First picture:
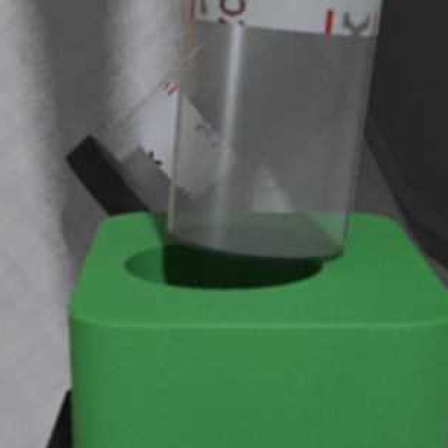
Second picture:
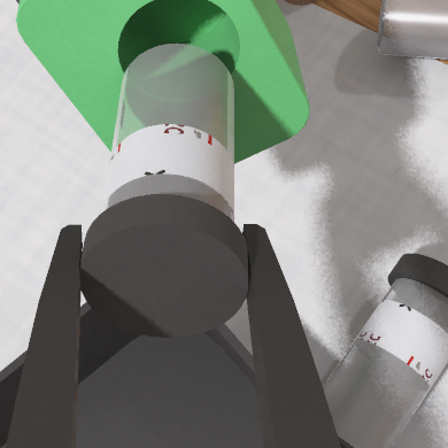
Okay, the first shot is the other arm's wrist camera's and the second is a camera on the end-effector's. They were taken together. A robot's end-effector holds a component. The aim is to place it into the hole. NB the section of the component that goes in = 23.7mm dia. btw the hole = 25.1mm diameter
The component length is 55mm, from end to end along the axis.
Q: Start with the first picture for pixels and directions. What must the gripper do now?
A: Tilt the component's rear end 5 degrees left, pivoting on its tip. Move the component 4.2 mm left and 7.4 mm to the near side. Then push it straight in.
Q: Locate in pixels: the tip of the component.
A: (256, 241)
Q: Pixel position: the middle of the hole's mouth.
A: (223, 263)
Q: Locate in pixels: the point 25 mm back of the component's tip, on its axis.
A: (278, 43)
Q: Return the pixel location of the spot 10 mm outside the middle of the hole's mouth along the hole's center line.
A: (224, 184)
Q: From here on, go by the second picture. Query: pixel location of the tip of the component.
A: (177, 88)
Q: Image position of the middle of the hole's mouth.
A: (178, 50)
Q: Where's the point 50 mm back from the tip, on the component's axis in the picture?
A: (164, 261)
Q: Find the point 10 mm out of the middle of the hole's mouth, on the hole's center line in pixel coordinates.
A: (180, 77)
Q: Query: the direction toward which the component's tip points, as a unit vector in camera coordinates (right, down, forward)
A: [0.07, -0.71, 0.70]
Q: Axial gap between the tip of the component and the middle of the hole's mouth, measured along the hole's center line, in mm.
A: 1.1 mm
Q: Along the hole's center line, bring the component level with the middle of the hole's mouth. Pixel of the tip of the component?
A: (177, 85)
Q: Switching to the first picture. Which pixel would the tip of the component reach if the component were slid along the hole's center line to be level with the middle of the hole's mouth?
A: (256, 250)
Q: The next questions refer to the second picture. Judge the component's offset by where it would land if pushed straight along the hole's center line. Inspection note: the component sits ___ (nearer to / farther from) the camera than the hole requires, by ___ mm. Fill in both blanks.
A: Farther from, 8.5 mm
